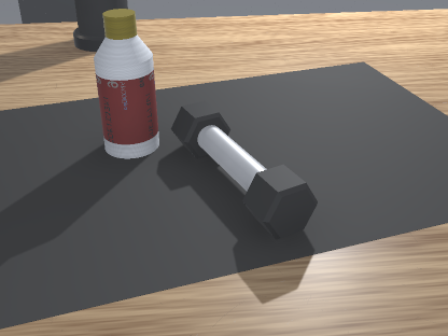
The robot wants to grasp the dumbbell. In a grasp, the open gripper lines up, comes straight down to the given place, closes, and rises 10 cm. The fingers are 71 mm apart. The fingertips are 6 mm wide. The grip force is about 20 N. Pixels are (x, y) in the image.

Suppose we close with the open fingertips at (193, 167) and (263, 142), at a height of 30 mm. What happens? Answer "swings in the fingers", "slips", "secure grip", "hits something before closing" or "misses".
slips
